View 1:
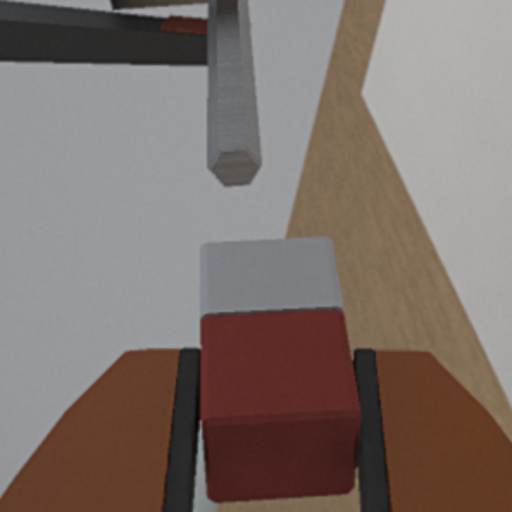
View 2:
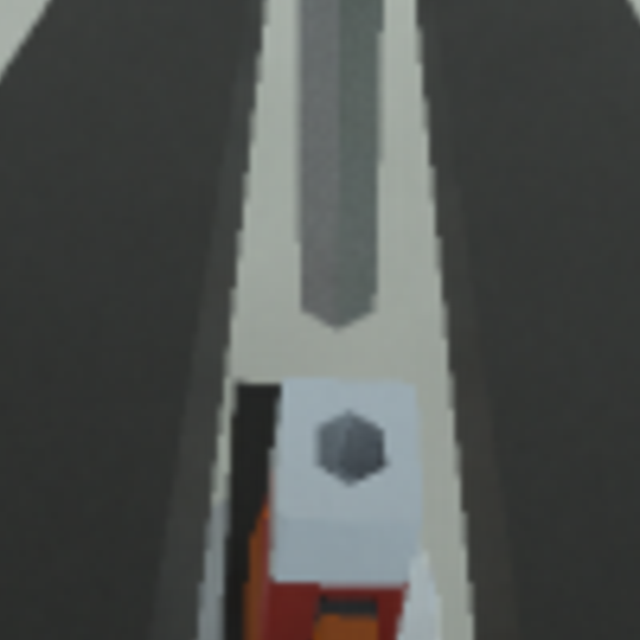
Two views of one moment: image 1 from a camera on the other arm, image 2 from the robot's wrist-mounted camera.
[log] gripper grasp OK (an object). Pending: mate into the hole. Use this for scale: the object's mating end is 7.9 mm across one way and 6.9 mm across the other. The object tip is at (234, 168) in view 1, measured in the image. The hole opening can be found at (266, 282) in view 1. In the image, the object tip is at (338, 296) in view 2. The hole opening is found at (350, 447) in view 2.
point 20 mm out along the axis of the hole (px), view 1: (257, 174)
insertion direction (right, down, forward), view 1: [0.07, 0.60, -0.79]
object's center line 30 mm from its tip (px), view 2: (340, 49)
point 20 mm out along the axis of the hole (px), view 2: (373, 315)
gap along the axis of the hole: 26 mm
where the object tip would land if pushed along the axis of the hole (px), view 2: (310, 473)
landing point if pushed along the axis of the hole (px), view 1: (242, 307)
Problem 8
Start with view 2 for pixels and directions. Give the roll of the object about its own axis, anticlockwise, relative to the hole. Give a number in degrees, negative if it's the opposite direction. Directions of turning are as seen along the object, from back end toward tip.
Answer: -3
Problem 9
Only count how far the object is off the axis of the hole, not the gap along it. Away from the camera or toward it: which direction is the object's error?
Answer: Toward the camera.
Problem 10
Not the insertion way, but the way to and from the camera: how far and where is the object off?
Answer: 4 mm too close to the camera
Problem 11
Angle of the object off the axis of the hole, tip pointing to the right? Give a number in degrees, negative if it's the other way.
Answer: +6
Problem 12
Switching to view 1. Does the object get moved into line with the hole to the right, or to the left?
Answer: right
